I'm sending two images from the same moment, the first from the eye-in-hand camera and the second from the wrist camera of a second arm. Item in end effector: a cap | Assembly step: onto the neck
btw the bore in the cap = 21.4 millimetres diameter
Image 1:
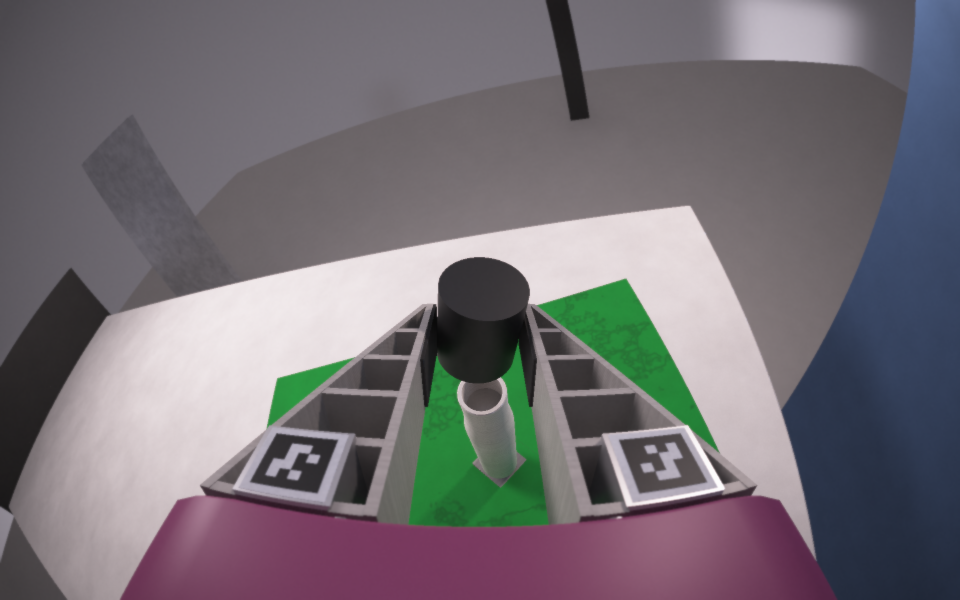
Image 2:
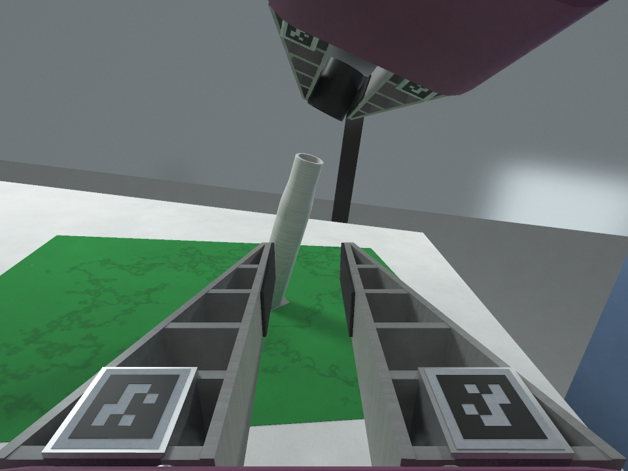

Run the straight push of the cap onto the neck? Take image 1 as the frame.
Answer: No. Tilt the cap's back end 12.5 degrees to the left and 6.4 degrees toward the viewer, pivoting on its leading end. Shift the cap 1.2 mm to the left and 1.1 mm toward the viewer. Then slide it straight on.
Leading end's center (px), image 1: (475, 351)
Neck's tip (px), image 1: (481, 392)
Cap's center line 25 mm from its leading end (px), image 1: (482, 298)
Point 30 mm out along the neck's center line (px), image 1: (473, 357)
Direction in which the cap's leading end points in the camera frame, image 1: [-0.09, 0.71, 0.70]
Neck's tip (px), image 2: (309, 158)
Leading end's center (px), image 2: (324, 112)
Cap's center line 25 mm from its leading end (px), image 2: (343, 75)
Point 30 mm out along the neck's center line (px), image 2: (322, 114)
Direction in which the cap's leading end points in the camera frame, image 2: [-0.45, 0.85, 0.28]
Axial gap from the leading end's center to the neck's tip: 31.6 mm
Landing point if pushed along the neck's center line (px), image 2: (311, 158)
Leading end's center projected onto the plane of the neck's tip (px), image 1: (484, 388)
